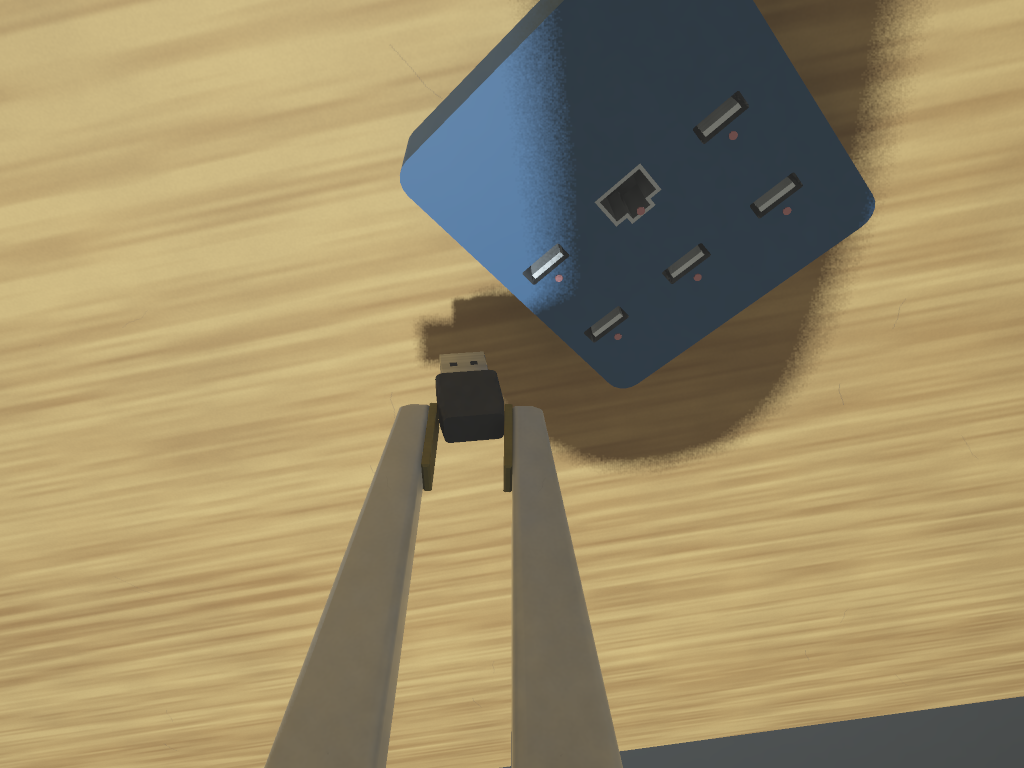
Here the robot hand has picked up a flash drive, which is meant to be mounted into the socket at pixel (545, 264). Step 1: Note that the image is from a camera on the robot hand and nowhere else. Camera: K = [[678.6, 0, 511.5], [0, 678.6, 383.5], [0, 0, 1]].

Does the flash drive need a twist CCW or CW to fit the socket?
It needs a 44° twist CCW.

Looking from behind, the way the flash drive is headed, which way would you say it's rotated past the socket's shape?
Clockwise.

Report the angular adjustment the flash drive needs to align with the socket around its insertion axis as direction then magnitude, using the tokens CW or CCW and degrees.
CCW 44

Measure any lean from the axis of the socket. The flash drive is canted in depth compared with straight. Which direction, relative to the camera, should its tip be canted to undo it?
Toward the camera

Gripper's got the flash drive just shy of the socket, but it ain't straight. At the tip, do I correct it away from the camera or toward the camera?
Toward

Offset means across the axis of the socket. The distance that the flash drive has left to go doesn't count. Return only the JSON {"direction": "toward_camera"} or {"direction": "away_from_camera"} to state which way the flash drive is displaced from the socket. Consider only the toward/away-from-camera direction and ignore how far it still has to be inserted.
{"direction": "away_from_camera"}

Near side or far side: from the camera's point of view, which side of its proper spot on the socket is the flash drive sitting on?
Far side

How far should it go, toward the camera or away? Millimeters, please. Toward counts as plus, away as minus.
+23.0 mm

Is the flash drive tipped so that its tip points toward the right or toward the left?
Its tip points toward the left.

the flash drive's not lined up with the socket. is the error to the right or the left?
to the left

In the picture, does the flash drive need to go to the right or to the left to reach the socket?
It needs to go to the right.
